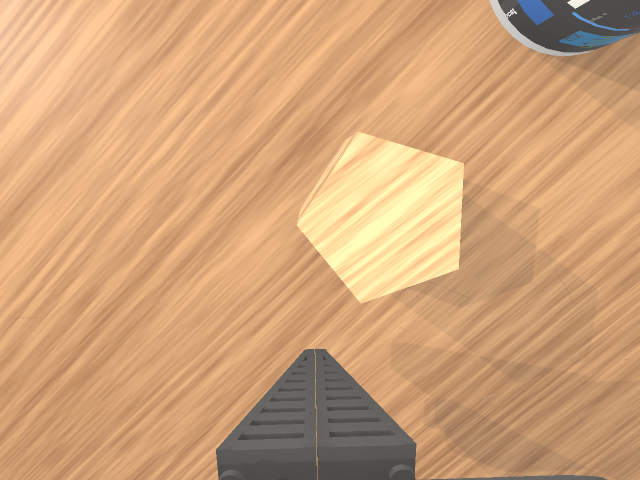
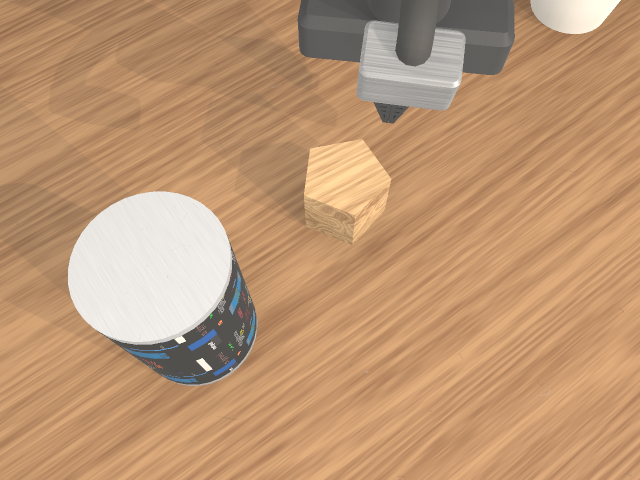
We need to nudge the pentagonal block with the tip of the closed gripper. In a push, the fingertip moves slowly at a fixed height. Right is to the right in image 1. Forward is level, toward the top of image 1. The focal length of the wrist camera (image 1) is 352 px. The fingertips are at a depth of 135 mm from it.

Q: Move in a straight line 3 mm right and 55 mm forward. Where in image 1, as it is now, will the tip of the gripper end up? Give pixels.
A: [324, 224]

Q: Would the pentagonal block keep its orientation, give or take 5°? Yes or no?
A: No

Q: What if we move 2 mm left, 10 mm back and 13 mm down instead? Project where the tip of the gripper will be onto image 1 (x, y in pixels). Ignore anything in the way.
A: [311, 367]

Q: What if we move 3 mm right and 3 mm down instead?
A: [323, 361]

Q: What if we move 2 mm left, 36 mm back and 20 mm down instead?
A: [309, 410]
